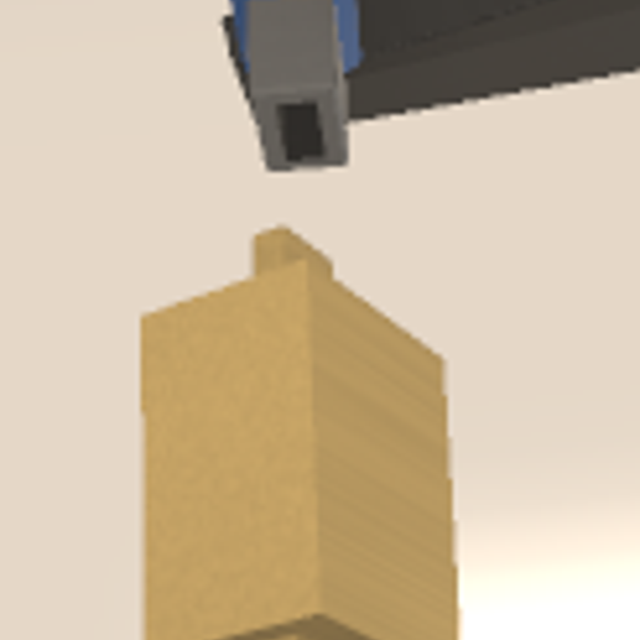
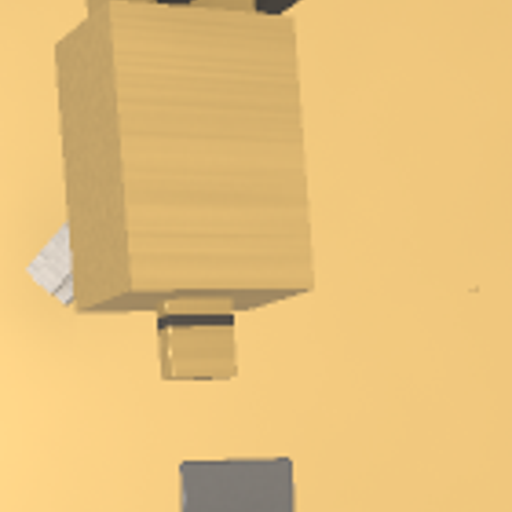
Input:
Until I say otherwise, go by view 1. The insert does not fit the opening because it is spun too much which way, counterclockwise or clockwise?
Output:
counterclockwise
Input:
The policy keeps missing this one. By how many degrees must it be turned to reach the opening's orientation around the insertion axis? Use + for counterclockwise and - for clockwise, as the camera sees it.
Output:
-27°
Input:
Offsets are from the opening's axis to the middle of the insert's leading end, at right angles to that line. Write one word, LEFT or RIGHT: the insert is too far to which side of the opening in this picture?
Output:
LEFT
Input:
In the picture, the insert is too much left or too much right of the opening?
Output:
Too much left
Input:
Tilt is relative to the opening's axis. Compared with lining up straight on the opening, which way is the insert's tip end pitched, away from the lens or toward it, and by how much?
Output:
Toward the lens, 2°
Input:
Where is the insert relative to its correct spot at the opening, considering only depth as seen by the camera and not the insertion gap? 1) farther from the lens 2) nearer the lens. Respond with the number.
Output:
1
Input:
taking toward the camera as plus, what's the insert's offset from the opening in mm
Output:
-4 mm
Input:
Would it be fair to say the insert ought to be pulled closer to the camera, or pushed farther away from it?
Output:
pulled
